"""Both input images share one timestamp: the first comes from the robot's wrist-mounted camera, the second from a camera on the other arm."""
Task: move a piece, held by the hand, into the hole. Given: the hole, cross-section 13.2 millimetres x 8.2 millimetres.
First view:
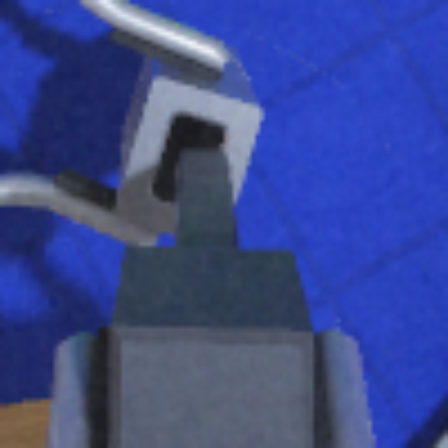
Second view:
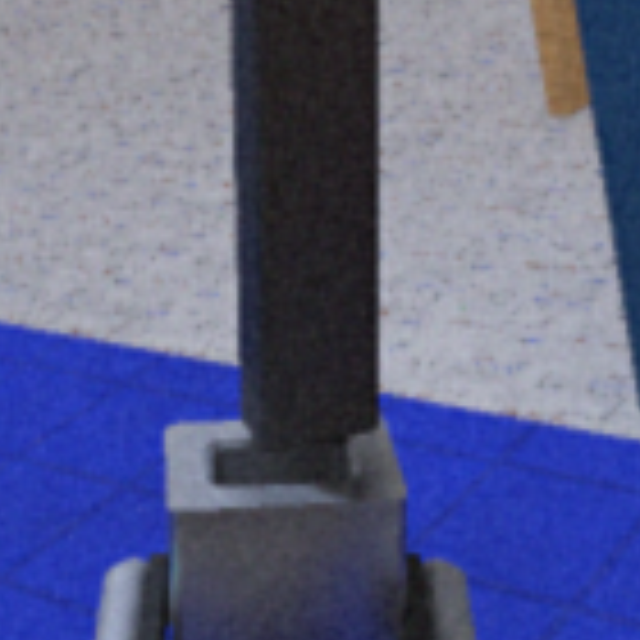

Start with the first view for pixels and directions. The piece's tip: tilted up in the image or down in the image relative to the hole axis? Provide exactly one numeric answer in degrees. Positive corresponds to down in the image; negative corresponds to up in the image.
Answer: +1
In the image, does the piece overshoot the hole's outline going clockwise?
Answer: No.
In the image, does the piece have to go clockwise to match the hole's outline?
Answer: Yes.
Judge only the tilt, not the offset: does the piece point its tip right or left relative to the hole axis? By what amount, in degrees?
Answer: right, 1 degree
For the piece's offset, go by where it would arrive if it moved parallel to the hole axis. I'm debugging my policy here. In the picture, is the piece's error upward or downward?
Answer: Downward
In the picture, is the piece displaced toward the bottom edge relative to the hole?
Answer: Yes
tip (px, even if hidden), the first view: (203, 191)
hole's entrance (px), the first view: (188, 163)
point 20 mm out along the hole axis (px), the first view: (191, 193)
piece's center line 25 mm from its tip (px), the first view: (204, 232)
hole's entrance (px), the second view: (281, 459)
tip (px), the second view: (310, 428)
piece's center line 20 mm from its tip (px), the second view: (307, 234)
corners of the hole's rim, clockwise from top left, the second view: (210, 442), (344, 436), (355, 477), (213, 484)
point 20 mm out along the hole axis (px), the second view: (278, 260)
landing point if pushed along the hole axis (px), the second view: (310, 442)
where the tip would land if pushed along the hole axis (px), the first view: (202, 189)
